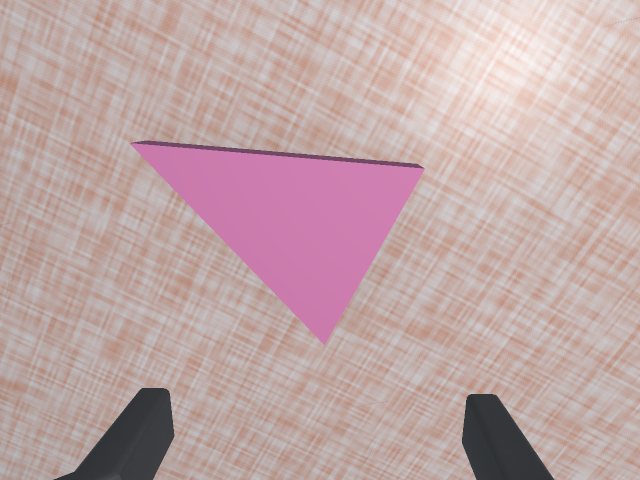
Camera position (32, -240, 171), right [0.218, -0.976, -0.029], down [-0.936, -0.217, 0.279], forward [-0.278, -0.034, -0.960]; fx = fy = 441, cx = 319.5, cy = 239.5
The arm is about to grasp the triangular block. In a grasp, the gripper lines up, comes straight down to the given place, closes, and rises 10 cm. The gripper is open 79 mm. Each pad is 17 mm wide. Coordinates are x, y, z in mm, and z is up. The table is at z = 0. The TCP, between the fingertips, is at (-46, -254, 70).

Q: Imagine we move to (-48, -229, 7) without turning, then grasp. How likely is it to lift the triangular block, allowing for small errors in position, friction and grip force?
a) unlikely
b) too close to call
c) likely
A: b

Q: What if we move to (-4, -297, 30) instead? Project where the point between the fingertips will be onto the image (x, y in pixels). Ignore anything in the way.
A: (474, 260)
